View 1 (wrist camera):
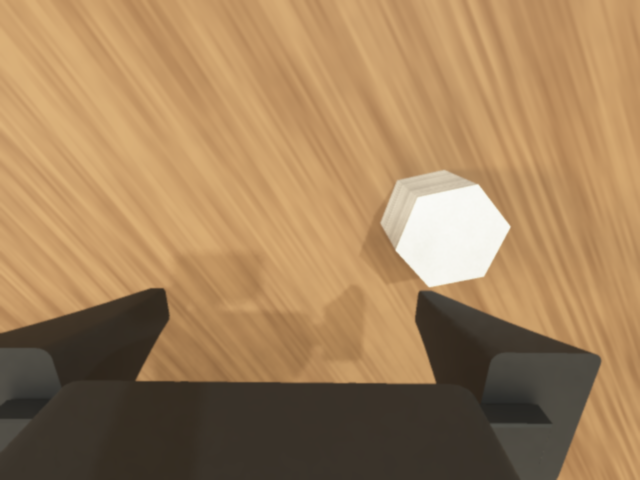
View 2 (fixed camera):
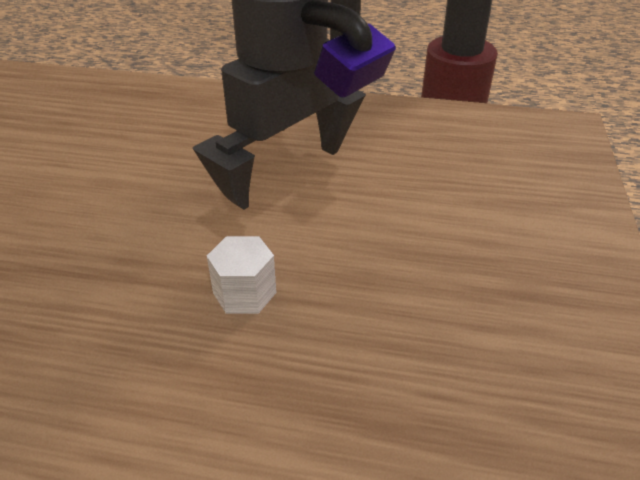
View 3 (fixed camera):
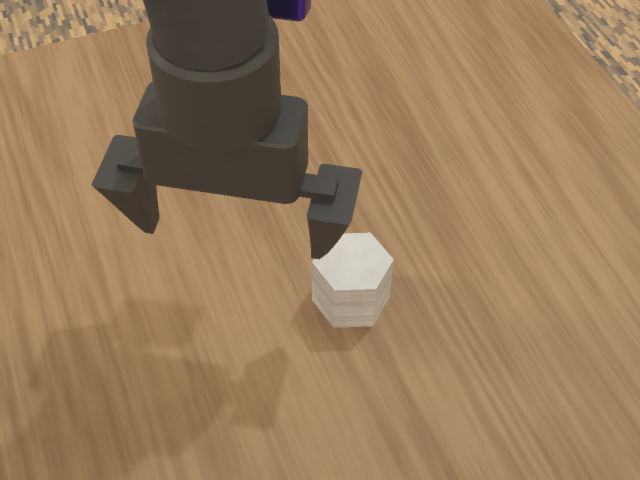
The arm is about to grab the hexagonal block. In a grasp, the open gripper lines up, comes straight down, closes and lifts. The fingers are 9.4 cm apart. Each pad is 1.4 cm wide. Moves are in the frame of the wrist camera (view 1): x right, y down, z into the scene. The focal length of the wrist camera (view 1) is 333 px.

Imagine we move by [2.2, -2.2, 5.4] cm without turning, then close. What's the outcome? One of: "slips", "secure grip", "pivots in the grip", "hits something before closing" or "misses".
hits something before closing

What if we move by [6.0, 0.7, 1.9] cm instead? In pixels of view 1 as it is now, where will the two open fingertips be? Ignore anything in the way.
[324, 310] and [540, 312]

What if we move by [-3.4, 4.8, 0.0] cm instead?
[77, 431] and [326, 433]
